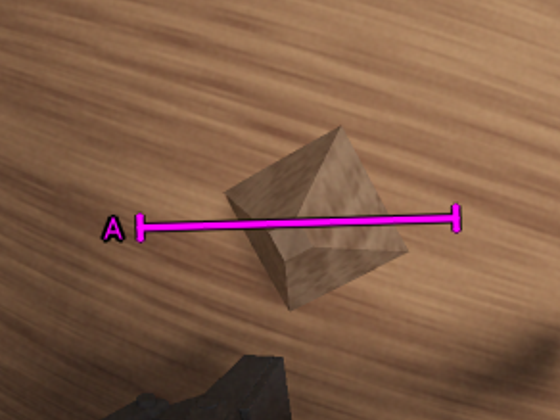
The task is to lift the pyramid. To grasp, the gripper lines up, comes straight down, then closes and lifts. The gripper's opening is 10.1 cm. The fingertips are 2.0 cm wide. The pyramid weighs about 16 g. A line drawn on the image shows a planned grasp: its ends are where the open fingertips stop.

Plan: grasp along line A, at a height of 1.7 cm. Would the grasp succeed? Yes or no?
No
